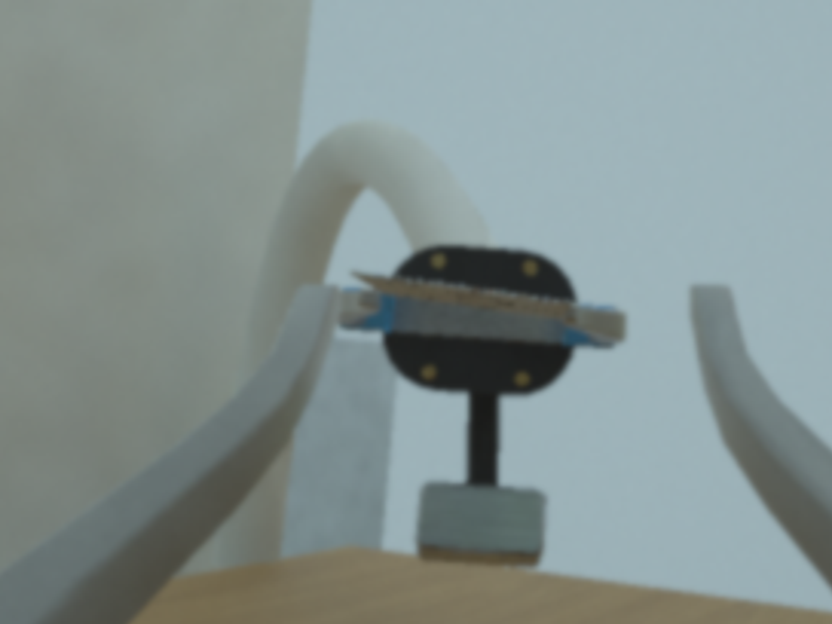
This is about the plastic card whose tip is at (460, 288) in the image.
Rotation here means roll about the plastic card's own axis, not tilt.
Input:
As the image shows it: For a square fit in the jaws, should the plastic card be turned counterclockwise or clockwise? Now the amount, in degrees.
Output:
counterclockwise, 4.1°
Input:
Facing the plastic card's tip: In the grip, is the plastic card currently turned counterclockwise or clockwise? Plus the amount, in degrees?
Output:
clockwise, 4.1°
